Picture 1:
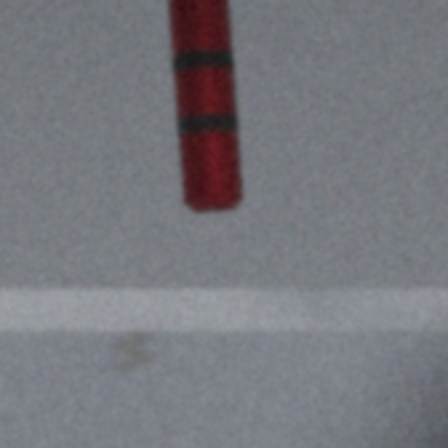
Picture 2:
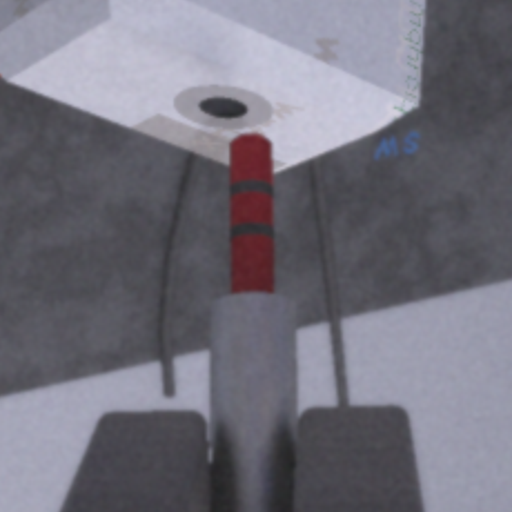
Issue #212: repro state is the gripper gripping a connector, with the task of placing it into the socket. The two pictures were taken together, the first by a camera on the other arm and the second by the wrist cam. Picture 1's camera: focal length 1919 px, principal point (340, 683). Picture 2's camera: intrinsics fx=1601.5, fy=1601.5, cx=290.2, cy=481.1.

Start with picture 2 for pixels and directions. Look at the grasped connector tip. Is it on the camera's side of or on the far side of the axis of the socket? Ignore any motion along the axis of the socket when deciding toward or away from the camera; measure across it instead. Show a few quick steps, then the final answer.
Picture 2: tip at (250, 138), socket at (223, 107)
Picture 1: tip at (214, 210), socket at (207, 299)
Let g be the gap along the axis, d the offset away from picture 2's camera, and s the offset to the right in picture 2
s ≈ 2.4 mm
In picture 2 it looks 2.2 mm out along the axis: 0.91 g + 0.41 d = 2.2
In picture 1 it looks 0.4 mm across the axis (right is positive): -0.52 d - 0.85 s = 0.4
Solving: g = 4.5 mm, d = -4.7 mm
Final answer: Camera's side
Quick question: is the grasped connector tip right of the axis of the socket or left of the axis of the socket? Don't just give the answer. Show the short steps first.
Tip at (250, 138), socket at (223, 107)
Gap along the axis ≈ 4.6 mm
Pushed straight in, it lands at (255, 85)
Its miss has a component of 29.9 px right
Scale that way ≈ 12.27 px/mm
Offset = 29.9 / 12.27 = 2.4 mm
Final answer: Right
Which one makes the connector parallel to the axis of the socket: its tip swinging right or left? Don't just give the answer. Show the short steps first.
Tip at (250, 138)
20 mm back along its center line: (253, 381)
If it were straight, that would be at (230, 380)
The difference has a component of 22.8 px right
At about 12.97 px/mm, that's 22.8 / 12.97 = 1.8 mm
Its rear end leans asin(1.8 / 20) = 5° that way, so its tip points left
Final answer: Right
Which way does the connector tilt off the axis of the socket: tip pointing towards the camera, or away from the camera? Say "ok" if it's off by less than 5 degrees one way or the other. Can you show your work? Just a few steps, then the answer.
Tip at (250, 138)
20 mm back along its center line: (253, 381)
If it were straight, that would be at (230, 380)
The difference has a component of 0.7 px towards the camera
At about 3.36 px/mm, that's 0.7 / 3.36 = 0.2 mm
Its rear end leans asin(0.2 / 20) = 1° that way, so its tip points away from the camera
Final answer: ok
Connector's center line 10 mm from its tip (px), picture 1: (200, 30)
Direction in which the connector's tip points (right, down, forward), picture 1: [0.07, 0.98, 0.17]
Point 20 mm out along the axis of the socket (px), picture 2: (203, 338)
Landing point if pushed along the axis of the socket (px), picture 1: (214, 291)
